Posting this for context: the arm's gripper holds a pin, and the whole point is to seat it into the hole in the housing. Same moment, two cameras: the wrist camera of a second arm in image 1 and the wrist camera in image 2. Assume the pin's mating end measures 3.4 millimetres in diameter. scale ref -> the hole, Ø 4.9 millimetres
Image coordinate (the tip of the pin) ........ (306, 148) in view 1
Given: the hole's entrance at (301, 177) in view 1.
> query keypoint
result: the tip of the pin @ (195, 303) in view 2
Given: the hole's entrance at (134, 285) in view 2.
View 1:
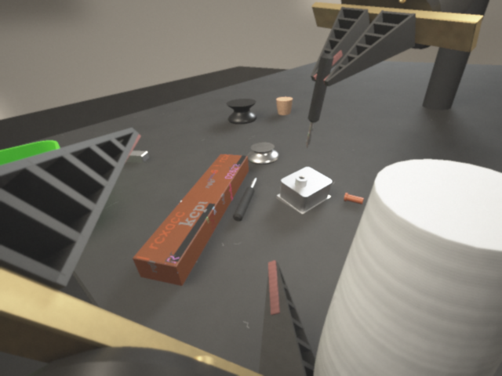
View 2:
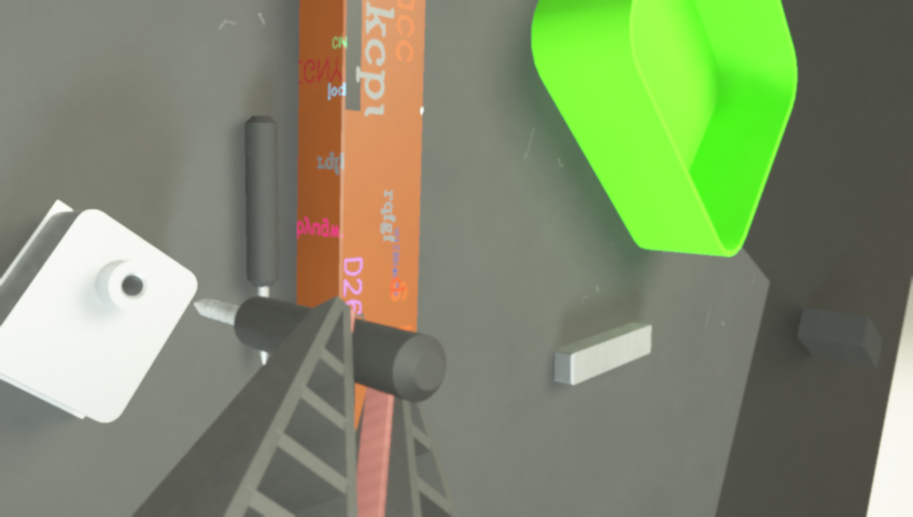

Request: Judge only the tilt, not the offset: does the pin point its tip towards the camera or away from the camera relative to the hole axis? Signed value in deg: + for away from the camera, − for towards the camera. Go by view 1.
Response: -3
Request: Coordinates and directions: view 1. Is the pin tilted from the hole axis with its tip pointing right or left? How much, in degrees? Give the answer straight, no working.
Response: Left, 3°
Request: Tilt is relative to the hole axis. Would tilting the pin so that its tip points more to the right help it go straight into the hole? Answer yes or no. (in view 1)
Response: yes
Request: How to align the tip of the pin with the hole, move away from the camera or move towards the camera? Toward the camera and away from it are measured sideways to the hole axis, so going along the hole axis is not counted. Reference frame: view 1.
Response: Towards
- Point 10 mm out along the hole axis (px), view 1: (303, 168)
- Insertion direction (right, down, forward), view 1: [-0.01, 0.79, 0.61]
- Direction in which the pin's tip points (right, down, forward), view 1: [-0.07, 0.81, 0.59]
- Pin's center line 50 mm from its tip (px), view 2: (333, 343)
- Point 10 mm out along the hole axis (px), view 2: (153, 288)
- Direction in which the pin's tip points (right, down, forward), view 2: [-0.66, -0.08, 0.74]
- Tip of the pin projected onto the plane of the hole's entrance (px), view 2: (132, 294)
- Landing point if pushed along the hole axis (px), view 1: (302, 176)
